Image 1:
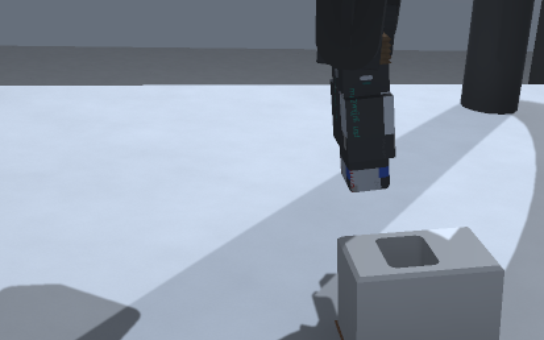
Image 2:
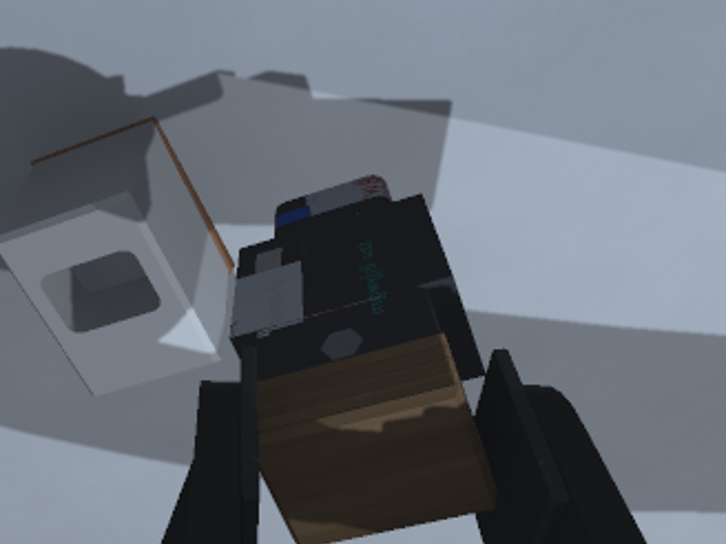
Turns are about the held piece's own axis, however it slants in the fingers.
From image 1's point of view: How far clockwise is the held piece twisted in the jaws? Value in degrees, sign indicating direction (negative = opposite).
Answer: -22

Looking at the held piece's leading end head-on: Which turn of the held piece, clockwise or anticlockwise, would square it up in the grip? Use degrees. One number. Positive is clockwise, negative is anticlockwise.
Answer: -22

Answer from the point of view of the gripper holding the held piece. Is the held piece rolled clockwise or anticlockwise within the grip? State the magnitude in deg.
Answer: Anticlockwise, 22°
